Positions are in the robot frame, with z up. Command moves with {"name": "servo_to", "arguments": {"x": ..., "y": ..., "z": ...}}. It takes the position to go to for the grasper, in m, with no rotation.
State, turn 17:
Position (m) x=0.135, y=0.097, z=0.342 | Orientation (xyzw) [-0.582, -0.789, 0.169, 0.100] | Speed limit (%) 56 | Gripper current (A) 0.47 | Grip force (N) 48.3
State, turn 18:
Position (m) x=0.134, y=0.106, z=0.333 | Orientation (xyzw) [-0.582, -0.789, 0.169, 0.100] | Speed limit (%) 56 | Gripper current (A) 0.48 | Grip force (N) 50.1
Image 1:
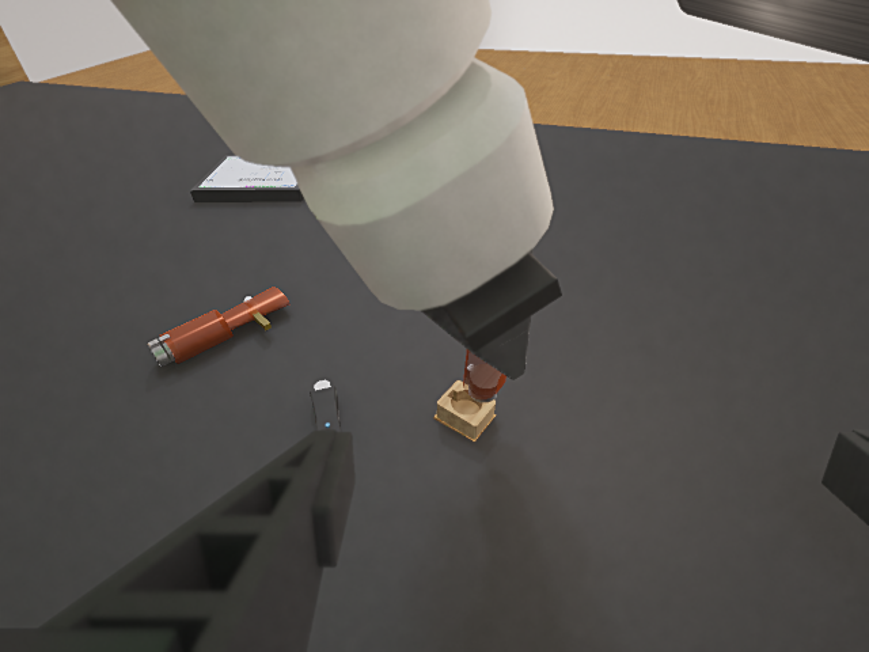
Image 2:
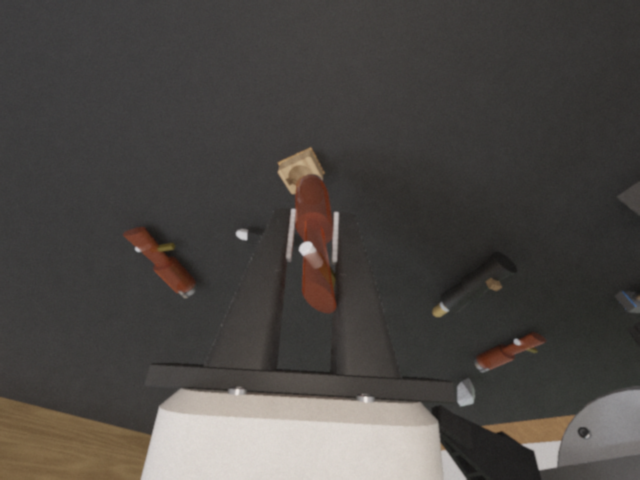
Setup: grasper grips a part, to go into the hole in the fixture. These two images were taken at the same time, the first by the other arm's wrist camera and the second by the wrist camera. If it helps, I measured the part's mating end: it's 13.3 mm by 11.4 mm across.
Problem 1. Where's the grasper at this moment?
x=0.134, y=0.106, z=0.333
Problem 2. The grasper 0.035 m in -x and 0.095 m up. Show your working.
Now at x=0.134, y=0.106, z=0.333
Move by x=-0.035, y=0.000, z=0.095
x: 0.134 - 0.035 = 0.099
y: 0.106 + 0.000 = 0.106
z: 0.333 + 0.095 = 0.428
Answer: {"name": "servo_to", "arguments": {"x": 0.099, "y": 0.106, "z": 0.428}}
